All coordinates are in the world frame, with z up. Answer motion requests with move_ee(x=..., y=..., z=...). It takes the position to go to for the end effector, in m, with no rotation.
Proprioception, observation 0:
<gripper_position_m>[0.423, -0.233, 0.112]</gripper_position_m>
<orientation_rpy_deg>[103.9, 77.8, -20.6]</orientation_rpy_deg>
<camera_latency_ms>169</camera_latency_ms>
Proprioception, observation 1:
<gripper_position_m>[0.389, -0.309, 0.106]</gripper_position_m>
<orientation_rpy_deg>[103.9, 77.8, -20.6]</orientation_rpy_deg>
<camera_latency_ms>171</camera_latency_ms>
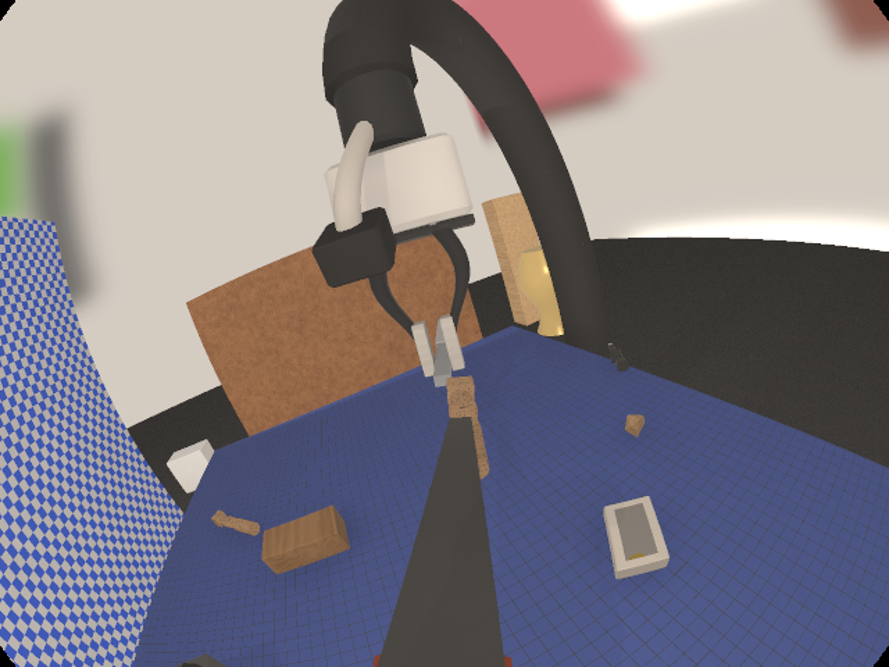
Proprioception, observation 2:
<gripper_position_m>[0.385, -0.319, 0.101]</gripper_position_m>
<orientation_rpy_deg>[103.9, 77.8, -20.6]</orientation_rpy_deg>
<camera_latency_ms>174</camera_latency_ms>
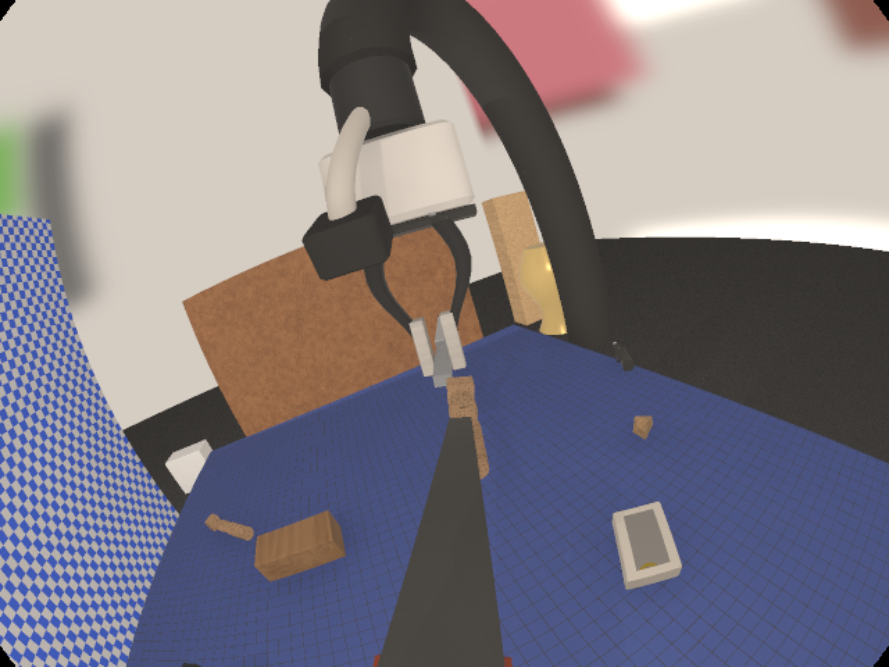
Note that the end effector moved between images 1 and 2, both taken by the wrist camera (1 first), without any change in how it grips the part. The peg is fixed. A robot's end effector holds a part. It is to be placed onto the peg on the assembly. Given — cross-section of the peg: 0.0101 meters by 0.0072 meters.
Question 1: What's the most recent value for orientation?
[103.9, 77.8, -20.6]
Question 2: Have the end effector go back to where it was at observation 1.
move_ee(x=0.389, y=-0.309, z=0.106)
